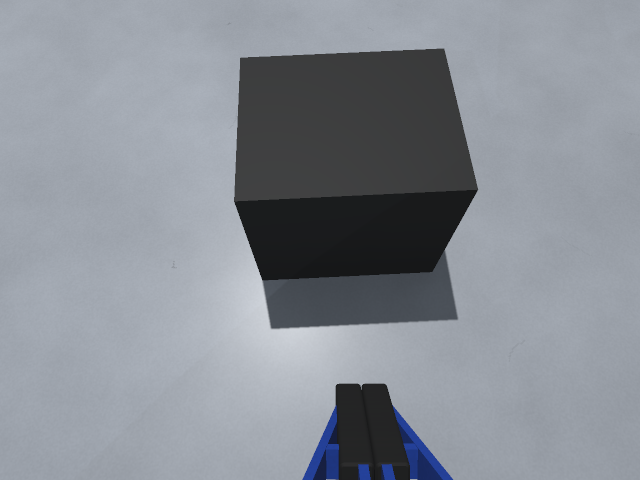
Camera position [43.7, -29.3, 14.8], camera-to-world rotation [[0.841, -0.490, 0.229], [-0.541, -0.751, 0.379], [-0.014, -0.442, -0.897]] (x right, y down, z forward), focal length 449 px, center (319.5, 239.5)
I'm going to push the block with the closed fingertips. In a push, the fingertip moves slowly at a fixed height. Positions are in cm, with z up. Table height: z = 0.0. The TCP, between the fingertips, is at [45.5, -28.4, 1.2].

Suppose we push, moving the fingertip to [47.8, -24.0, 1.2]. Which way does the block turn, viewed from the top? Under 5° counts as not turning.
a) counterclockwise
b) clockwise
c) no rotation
c
